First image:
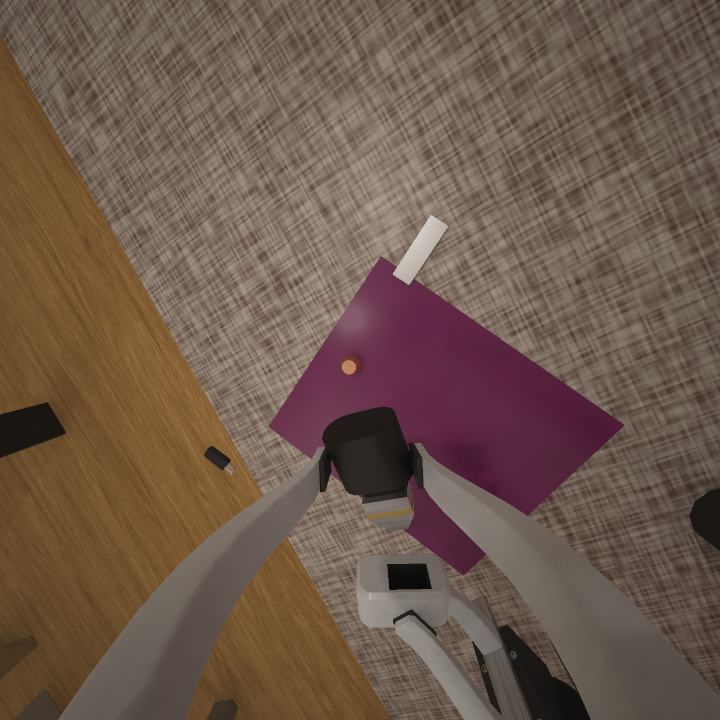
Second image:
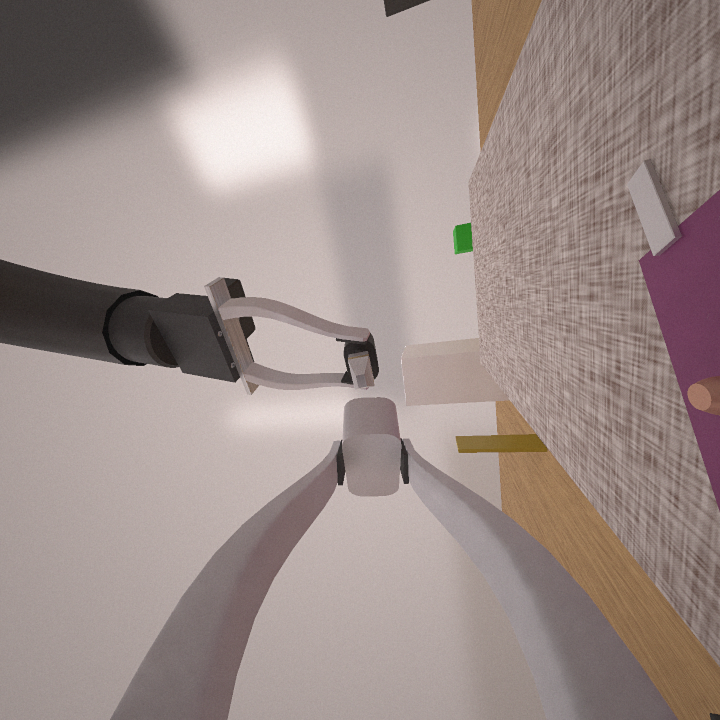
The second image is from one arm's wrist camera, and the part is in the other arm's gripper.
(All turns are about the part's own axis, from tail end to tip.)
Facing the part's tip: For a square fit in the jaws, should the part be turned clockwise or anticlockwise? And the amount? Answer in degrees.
Clockwise, 9°

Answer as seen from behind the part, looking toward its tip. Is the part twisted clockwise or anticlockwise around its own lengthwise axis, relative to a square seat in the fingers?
Clockwise

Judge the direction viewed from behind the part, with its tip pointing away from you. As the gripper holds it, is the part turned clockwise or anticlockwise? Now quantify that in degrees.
Clockwise, 9°

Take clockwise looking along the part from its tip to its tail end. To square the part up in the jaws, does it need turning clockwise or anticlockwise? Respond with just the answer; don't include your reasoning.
Clockwise
